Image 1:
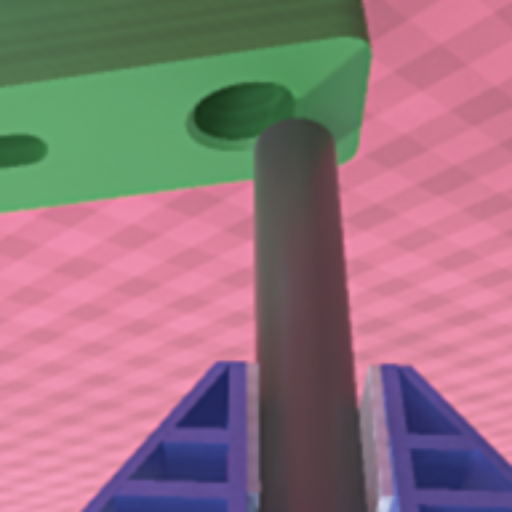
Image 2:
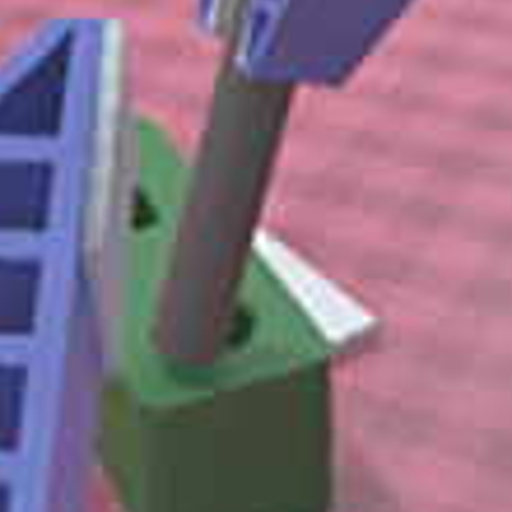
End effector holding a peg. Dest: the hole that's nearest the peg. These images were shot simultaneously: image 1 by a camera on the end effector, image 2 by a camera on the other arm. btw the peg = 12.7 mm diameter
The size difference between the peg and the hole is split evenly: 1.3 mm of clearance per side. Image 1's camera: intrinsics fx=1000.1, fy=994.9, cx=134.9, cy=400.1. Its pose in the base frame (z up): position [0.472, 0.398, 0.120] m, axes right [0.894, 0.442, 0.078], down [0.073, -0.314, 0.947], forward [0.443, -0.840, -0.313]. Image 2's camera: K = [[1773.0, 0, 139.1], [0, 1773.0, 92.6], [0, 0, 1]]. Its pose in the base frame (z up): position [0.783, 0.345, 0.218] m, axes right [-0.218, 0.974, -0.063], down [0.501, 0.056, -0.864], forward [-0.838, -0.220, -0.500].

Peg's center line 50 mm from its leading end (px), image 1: (306,406)
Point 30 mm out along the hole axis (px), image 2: (201,170)

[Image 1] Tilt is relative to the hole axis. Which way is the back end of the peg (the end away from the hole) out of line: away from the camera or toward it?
Toward it
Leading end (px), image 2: (185,344)

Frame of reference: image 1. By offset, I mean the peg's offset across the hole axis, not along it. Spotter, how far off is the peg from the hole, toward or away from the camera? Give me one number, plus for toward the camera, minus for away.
-7.8 mm

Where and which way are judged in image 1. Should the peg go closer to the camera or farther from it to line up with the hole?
Closer
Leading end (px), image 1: (294,152)
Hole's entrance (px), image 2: (210,320)
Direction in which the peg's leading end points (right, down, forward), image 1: [0.07, -0.79, 0.61]

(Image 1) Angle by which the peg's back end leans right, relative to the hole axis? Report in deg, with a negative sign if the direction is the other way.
-4.1

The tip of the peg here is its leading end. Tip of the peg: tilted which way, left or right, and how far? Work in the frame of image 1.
4.1° to the right
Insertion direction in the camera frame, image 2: [0.06, 0.86, 0.50]
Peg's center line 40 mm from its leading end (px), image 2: (246,117)
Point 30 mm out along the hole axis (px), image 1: (269,301)

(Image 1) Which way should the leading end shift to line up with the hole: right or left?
Left

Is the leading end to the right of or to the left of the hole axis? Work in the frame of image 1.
Right
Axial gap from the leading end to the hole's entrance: 2.5 mm
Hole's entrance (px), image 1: (245,118)
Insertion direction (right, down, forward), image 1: [-0.08, -0.95, 0.31]
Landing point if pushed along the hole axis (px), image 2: (186,356)
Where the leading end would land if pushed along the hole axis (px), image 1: (292,138)

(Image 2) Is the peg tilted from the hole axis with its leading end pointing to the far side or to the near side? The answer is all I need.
Near side

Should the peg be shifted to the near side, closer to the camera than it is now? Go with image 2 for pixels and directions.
No

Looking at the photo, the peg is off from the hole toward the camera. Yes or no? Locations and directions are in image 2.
Yes
